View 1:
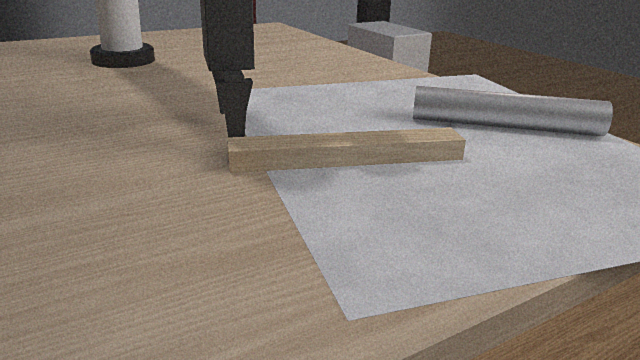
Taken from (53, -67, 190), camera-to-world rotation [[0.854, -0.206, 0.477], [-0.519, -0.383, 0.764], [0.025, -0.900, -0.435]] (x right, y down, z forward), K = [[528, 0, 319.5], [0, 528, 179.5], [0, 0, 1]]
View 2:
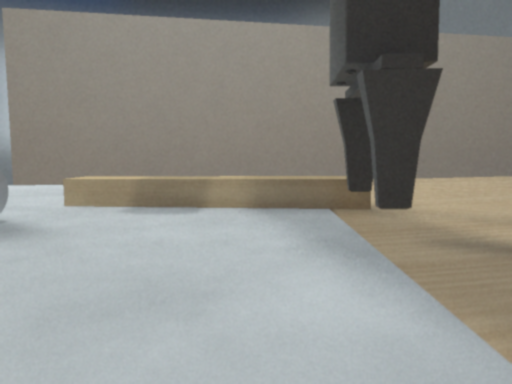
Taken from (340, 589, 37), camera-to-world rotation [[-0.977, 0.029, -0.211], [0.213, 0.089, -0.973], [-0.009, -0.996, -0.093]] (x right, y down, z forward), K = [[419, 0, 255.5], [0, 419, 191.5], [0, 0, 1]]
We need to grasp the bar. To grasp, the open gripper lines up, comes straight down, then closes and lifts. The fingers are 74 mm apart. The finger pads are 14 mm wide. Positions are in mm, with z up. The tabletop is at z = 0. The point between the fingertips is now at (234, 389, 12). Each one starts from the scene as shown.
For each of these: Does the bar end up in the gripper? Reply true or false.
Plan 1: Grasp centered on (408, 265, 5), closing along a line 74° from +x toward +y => true
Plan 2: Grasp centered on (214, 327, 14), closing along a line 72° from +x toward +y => true
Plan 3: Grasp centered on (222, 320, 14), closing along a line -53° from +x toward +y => false
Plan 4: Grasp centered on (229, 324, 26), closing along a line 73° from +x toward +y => false
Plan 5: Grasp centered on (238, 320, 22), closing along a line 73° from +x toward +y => false
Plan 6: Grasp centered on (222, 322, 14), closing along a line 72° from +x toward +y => true
